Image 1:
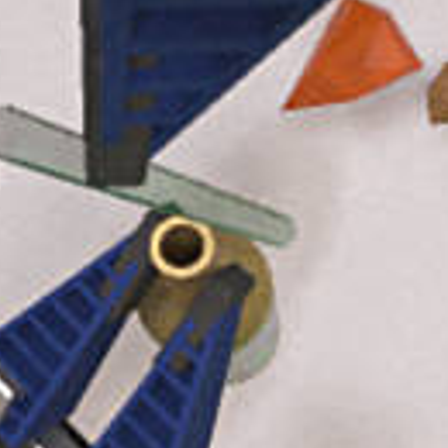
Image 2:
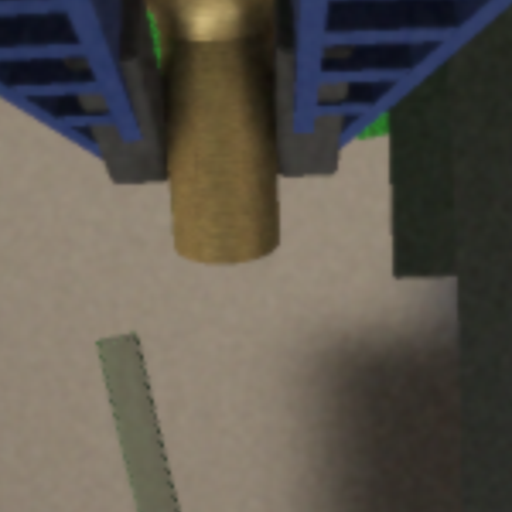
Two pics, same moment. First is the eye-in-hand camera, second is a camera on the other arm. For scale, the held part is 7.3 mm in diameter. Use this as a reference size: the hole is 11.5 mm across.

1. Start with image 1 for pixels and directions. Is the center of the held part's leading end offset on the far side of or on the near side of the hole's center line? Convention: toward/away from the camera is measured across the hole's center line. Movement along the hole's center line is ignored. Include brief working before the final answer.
Image 1: tip at [281, 231], hole at [181, 246]
Image 2: tip at [117, 338], hole at [227, 242]
Let g be the gap along the axis, d the offset away from image 1's camera, and s the offset to the right in image 1
s ≈ 22.7 mm
In image 1 it looks -6.6 mm out along the axis: 0.29 g + 0.94 d - 0.15 s = -6.6
In image 2 it looks 15.2 mm out along the axis: 0.92 g - 0.18 d - 0.35 s = 15.2
Solving: g = 23.1 mm, d = -10.5 mm
Final answer: near side
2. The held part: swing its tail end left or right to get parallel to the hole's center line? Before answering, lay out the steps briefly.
Tip at [281, 231]
50 mm back along its center line: [173, 193]
If it were straight, that would be at [271, 149]
The difference has a component of 106.3 px left
At about 5.87 px/mm, that's 106.3 / 5.87 = 18.1 mm
Its tail end leans asin(18.1 / 50) = 21° that way, so its tip points right
Final answer: right
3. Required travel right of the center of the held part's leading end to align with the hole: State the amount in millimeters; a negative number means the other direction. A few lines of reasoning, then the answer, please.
Tip at [281, 231], hole at [181, 246]
Gap along the axis ≈ 23.3 mm
Pushed straight in, it lands at [284, 258]
Its miss has a component of 94.6 px right
Scale that way ≈ 4.17 px/mm
Offset = 94.6 / 4.17 = 22.7 mm
Final answer: -22.7
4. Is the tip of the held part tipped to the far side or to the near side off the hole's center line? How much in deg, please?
1° to the far side
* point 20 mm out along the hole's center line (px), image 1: [170, 222]
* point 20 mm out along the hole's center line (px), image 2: [235, 362]
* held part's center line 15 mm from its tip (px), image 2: [136, 423]
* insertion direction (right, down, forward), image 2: [-0.03, -0.96, -0.27]
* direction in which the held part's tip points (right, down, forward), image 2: [-0.20, -0.98, 0.06]
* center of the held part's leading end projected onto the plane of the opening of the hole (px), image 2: [102, 209]
